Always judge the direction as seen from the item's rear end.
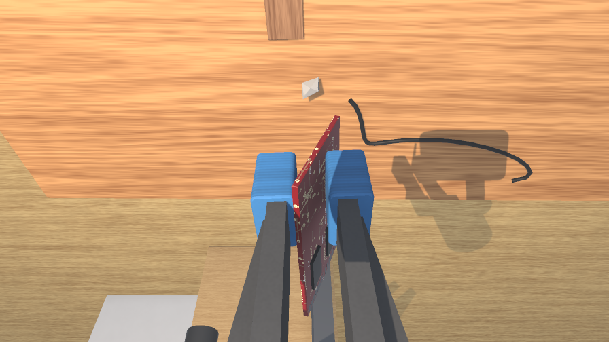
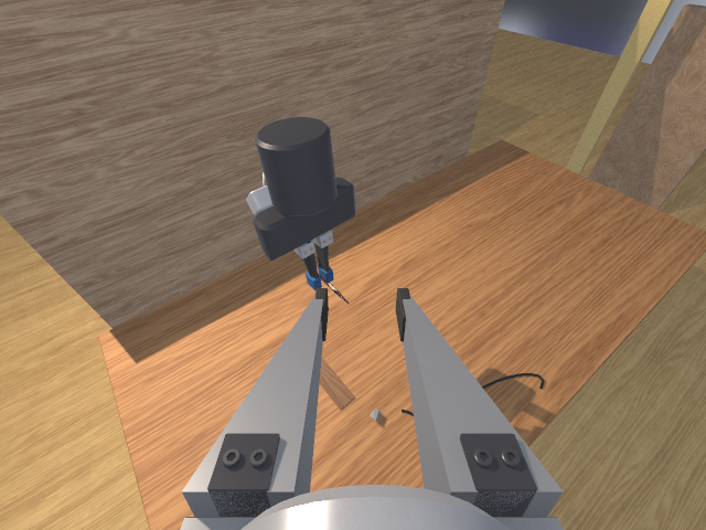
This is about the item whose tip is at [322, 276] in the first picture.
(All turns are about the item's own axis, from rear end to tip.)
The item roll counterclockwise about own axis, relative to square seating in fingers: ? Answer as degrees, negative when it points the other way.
-21.9
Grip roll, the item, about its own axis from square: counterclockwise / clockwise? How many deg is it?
21.9° clockwise
